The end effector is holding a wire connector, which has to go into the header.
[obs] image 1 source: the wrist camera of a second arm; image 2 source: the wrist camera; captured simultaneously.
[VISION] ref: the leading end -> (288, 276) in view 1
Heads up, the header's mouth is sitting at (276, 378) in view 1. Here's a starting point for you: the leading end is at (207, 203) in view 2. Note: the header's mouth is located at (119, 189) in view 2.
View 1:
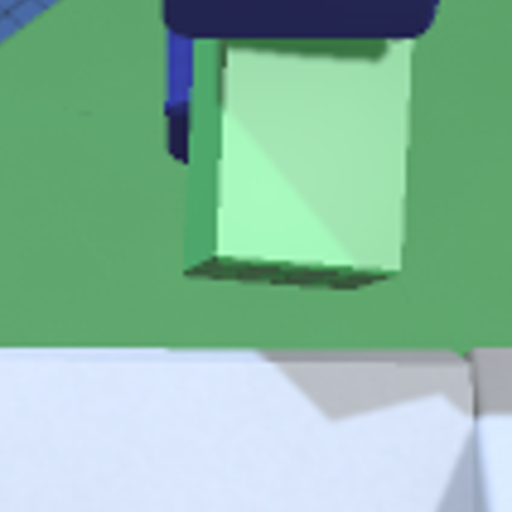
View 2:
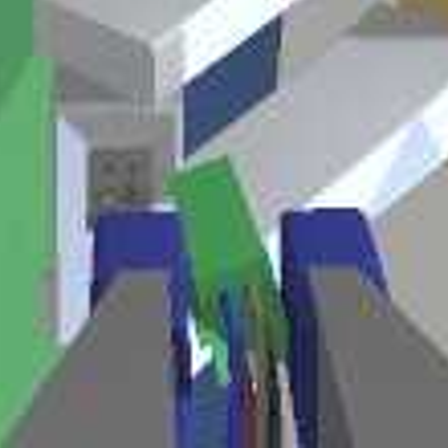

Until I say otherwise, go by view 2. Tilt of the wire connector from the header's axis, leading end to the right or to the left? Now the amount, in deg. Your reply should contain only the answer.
9° left

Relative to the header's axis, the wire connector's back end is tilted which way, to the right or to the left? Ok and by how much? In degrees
9° right

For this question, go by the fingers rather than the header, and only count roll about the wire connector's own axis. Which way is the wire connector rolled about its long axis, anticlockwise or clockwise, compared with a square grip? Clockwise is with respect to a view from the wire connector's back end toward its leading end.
Anticlockwise

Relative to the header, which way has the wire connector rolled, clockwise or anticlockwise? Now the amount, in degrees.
14° anticlockwise

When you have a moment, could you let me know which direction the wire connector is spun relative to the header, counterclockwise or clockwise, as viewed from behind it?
Counterclockwise

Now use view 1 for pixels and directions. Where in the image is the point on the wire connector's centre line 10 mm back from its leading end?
(297, 109)

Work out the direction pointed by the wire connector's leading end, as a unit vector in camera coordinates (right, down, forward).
[-0.05, 1.00, -0.03]

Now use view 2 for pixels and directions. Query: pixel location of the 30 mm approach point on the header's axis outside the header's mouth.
(114, 377)

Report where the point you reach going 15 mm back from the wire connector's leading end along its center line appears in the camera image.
(233, 284)

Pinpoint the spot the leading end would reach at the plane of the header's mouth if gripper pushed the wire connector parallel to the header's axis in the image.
(205, 186)

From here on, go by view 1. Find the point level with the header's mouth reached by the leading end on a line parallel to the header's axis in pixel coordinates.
(288, 333)
